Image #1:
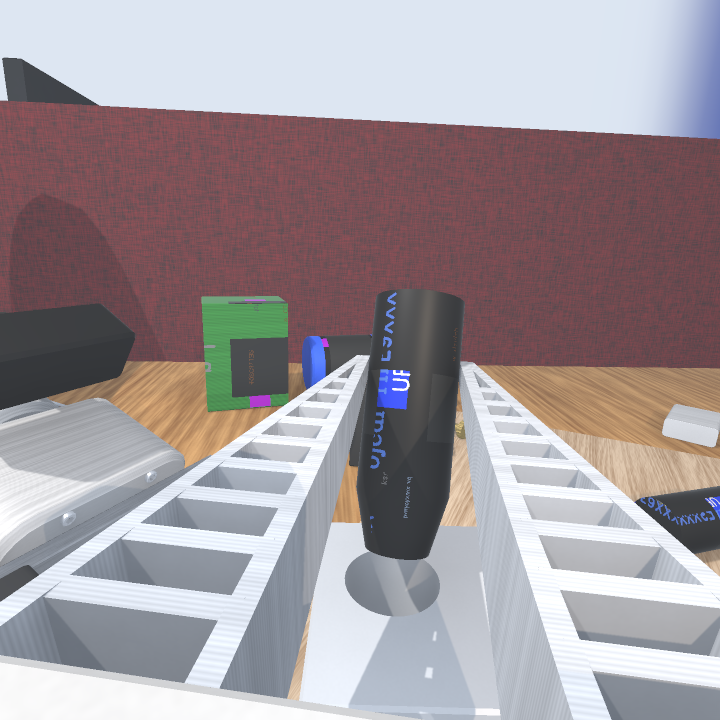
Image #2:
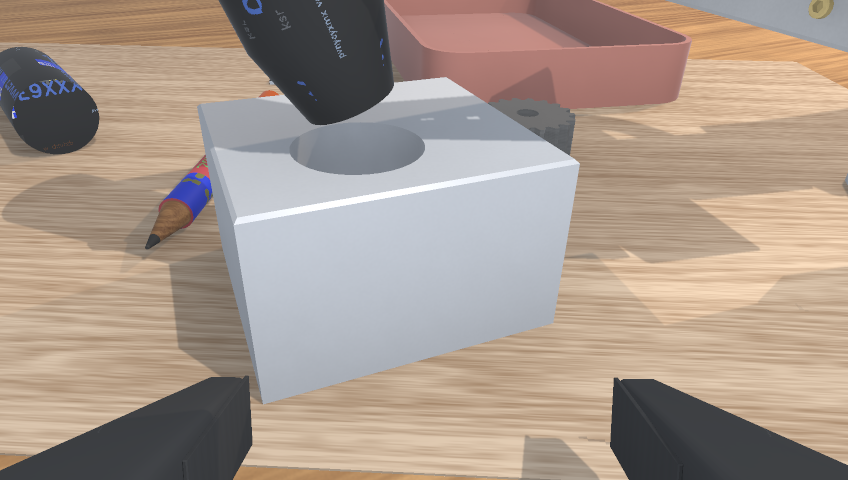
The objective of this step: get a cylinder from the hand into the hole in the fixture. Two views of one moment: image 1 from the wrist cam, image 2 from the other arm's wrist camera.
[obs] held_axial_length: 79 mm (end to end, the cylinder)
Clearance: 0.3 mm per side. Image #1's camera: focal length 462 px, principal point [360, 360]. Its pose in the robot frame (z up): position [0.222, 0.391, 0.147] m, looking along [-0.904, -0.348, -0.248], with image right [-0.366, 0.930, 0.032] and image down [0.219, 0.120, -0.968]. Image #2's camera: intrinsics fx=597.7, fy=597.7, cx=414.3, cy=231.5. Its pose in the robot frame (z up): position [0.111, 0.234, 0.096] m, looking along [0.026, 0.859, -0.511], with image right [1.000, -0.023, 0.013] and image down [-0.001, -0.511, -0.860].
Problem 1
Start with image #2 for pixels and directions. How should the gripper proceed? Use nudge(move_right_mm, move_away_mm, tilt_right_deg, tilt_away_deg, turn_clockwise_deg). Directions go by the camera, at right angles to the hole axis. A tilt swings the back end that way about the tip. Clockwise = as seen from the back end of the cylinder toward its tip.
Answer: nudge(1.2, -0.7, 22, 2, 0)
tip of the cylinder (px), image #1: [396, 549]
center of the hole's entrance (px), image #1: [392, 579]
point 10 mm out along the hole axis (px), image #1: [393, 551]
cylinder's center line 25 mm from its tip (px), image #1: [404, 468]
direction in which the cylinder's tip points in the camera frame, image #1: [-0.11, 0.99, -0.12]
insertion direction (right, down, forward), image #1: [-0.03, 0.97, 0.25]
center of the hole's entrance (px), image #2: [357, 146]
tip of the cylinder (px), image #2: [350, 100]
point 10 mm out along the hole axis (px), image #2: [356, 102]
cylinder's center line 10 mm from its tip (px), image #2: [330, 56]
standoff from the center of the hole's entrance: 10.2 mm
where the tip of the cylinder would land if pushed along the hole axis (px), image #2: [352, 144]
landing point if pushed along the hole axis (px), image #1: [395, 577]
